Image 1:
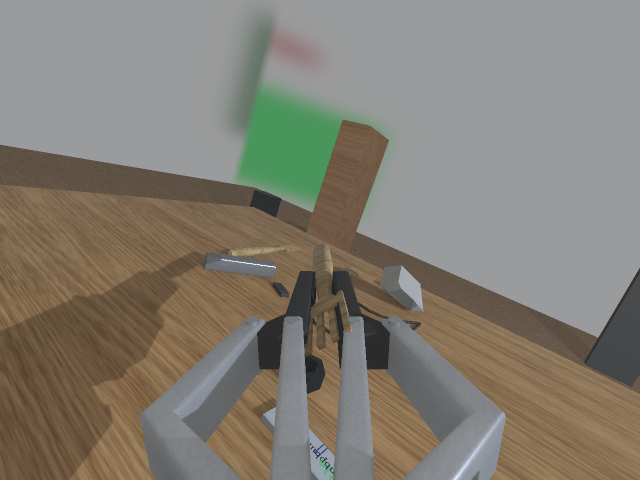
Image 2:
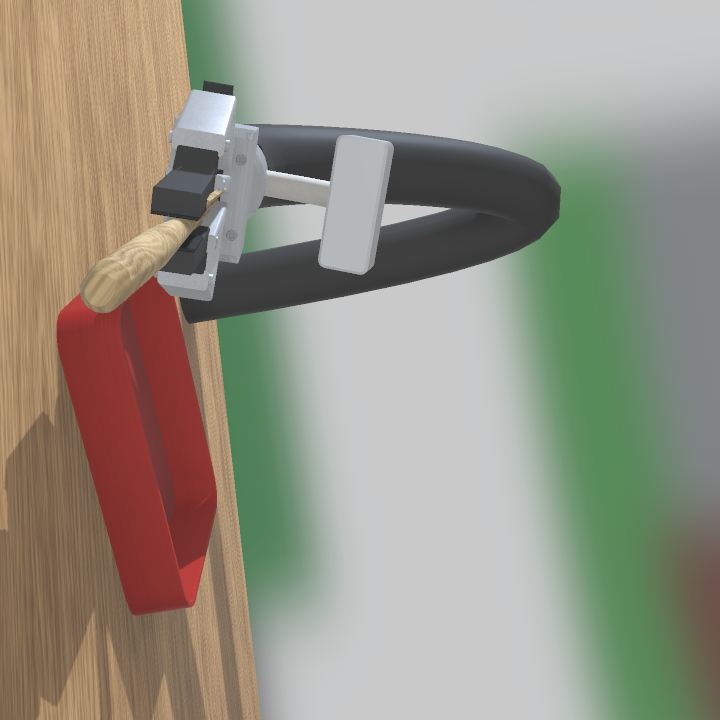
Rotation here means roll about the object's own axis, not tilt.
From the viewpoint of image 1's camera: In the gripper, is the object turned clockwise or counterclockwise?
counterclockwise
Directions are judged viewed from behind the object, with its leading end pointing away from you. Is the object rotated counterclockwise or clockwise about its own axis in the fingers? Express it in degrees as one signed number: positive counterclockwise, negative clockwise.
28
